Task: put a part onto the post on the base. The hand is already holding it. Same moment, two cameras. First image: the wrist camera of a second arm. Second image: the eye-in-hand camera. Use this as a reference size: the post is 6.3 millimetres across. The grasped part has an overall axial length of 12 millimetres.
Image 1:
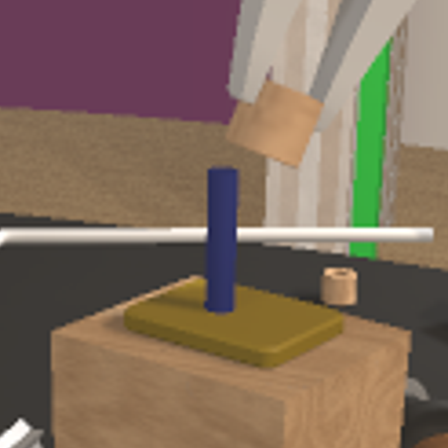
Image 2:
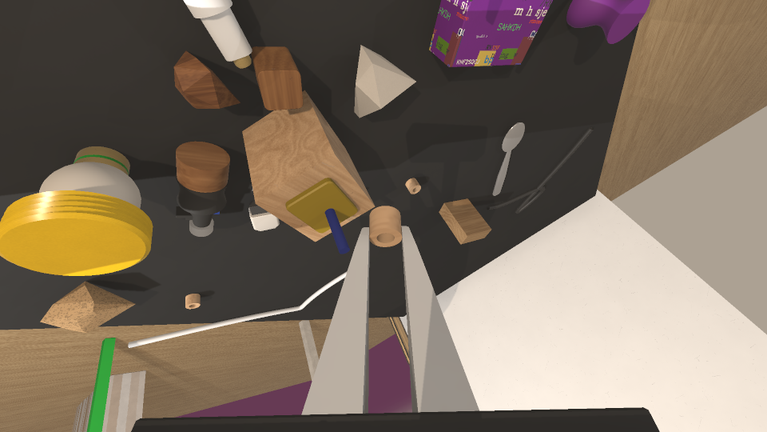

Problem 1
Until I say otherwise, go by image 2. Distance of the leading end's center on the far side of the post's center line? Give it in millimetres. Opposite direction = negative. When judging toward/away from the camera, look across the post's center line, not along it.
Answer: -36.7

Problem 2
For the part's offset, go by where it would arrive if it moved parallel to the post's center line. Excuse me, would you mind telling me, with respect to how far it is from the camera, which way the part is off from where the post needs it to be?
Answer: Too near the camera

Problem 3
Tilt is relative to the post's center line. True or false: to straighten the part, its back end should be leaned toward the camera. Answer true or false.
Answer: false

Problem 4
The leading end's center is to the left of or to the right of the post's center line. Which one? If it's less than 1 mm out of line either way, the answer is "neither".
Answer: Right

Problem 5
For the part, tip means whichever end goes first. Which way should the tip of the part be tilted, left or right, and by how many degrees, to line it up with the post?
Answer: Left, 21 degrees

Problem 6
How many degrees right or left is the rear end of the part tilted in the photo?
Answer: 21° left.
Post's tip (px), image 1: (223, 170)
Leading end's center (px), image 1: (260, 154)
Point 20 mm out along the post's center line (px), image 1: (226, 74)
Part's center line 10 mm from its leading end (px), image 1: (282, 99)
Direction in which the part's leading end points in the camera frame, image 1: [-0.36, 0.88, 0.31]
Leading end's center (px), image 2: (385, 215)
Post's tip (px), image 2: (344, 250)
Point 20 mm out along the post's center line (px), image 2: (356, 281)
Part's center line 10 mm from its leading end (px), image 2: (385, 234)
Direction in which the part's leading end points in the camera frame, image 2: [-0.02, -0.79, 0.62]
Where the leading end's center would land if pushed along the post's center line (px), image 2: (374, 195)
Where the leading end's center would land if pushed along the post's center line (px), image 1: (257, 226)

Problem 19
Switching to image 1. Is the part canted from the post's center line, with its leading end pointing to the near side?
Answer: Yes

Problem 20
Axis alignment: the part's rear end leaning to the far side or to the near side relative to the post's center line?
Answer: Far side
